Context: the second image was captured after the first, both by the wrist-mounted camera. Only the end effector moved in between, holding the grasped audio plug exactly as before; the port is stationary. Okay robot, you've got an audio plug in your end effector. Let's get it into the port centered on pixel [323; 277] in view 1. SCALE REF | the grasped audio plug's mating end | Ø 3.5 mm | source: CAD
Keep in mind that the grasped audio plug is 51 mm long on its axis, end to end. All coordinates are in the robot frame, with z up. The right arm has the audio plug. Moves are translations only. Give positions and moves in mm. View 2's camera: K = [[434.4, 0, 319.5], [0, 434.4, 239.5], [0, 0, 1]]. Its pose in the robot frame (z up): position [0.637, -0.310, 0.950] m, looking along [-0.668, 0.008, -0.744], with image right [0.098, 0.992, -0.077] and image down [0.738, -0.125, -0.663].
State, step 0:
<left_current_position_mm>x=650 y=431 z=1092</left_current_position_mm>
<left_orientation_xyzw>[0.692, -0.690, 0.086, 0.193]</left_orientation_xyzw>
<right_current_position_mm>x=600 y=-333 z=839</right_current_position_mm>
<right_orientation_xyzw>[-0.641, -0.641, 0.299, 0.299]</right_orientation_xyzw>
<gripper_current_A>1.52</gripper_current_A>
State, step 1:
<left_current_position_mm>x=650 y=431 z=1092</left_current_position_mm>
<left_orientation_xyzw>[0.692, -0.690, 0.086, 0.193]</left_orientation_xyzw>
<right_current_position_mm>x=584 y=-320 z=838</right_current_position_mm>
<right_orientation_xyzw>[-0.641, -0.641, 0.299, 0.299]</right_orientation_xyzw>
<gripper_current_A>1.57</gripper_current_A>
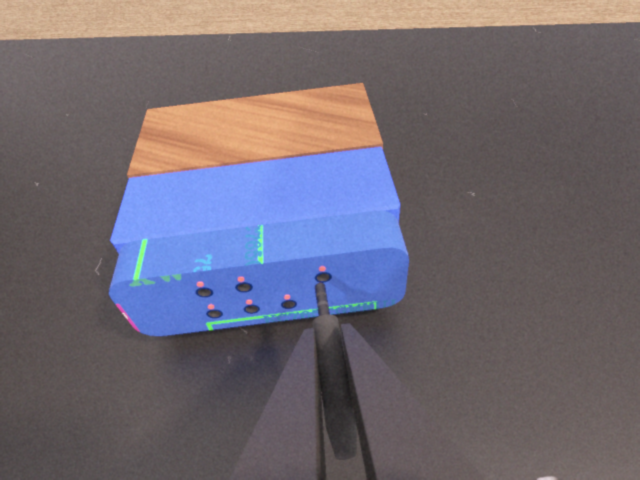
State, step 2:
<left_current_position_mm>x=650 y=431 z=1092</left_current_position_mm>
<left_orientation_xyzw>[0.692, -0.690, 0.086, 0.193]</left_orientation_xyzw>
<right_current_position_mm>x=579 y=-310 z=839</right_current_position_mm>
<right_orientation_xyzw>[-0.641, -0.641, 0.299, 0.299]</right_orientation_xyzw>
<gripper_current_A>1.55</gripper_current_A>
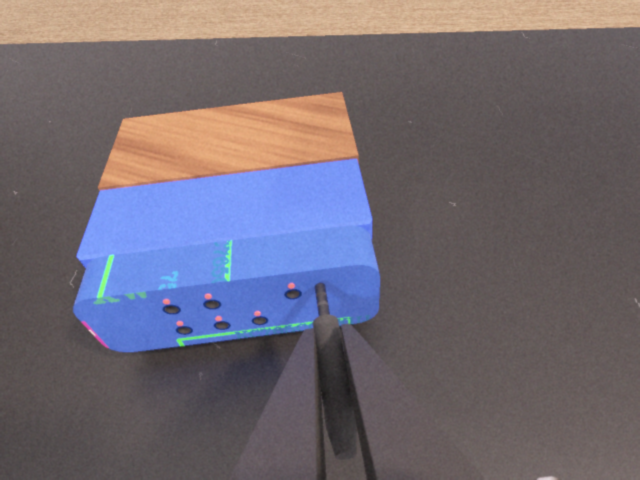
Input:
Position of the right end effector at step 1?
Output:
x=584 y=-320 z=838
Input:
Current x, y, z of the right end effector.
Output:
x=579 y=-310 z=839
